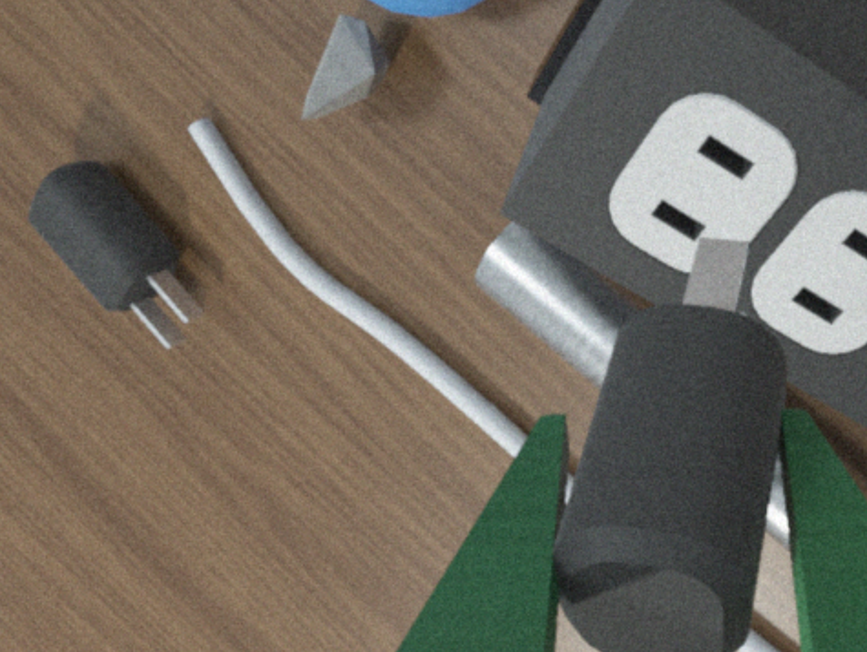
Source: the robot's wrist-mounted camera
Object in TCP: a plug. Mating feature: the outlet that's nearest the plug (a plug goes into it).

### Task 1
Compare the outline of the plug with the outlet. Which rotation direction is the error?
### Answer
Counterclockwise
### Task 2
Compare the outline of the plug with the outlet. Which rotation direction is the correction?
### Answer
Clockwise
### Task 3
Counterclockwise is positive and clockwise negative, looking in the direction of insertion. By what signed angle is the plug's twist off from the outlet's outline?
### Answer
+33°
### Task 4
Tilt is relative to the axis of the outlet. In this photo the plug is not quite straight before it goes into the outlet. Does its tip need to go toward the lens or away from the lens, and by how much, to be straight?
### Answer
Away from the lens, 11°
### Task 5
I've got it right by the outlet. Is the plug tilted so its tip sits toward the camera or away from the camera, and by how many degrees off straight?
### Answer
Tip toward the camera, 11°
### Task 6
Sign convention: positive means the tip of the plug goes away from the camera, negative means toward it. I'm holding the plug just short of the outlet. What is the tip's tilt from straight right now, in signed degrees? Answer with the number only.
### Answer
-11
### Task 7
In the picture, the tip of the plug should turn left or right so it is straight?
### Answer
left
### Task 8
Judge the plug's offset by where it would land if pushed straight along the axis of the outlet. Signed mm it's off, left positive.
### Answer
-4.2 mm
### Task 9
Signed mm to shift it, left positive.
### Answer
4.2 mm
